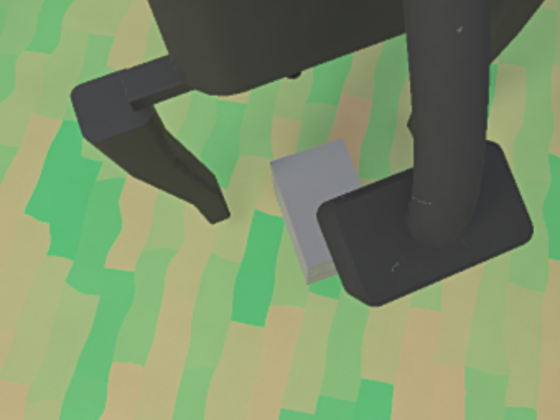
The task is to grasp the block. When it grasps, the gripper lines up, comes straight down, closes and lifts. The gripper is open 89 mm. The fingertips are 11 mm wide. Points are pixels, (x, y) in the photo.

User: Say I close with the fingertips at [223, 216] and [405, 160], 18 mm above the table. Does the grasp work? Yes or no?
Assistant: Yes
